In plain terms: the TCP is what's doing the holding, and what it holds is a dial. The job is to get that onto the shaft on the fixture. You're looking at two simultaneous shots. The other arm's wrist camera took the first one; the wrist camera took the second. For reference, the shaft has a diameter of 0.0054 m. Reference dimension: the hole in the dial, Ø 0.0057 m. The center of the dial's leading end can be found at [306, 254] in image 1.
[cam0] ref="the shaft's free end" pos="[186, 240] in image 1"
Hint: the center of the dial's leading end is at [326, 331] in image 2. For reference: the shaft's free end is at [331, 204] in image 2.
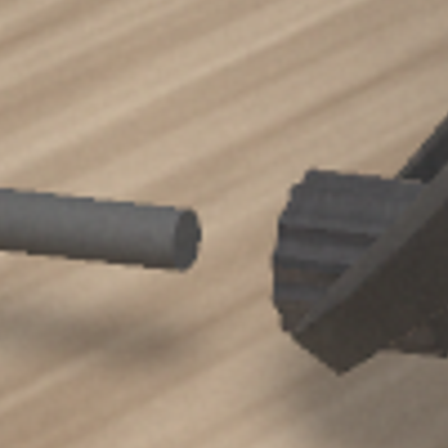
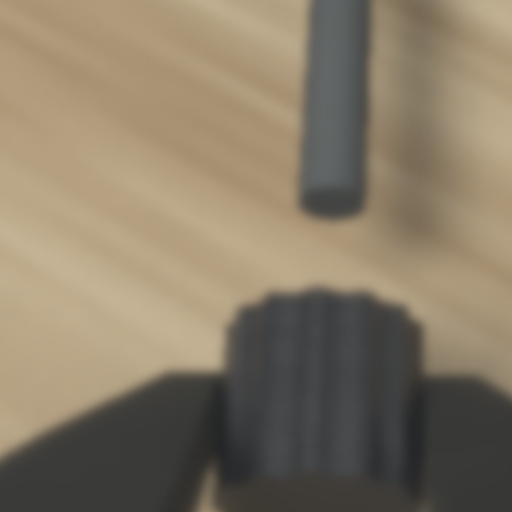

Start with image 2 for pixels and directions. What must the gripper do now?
It's lined up and straight, so push it straight on.
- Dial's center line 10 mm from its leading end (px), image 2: [320, 466]
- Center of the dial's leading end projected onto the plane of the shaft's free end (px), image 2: [331, 204]
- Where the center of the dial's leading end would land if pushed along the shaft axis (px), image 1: [186, 240]
